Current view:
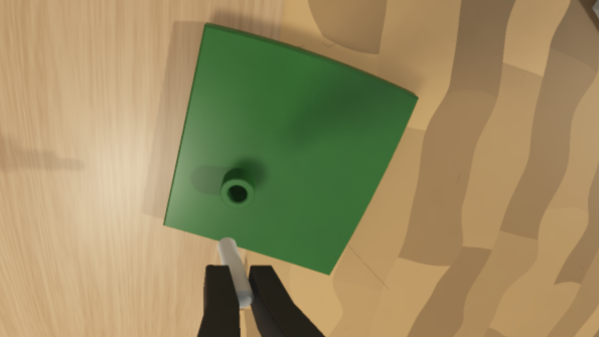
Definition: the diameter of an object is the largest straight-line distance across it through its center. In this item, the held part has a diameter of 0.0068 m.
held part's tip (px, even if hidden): (226, 244)
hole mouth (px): (237, 194)
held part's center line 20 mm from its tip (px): (236, 276)
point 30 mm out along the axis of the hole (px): (230, 234)
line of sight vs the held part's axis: 33.0°
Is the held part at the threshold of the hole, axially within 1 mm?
no
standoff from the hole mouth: 33.9 mm
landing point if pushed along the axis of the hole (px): (234, 197)
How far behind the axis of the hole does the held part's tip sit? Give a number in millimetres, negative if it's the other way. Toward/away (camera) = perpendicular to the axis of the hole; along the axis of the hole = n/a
1.8
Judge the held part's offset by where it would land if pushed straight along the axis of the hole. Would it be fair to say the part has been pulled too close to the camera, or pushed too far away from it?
pushed
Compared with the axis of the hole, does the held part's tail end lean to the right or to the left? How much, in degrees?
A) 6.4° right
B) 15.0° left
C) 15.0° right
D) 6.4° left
C
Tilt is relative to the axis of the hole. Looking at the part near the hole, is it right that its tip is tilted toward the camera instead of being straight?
No
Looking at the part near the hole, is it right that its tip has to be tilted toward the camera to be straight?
Yes
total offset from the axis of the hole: 2.0 mm
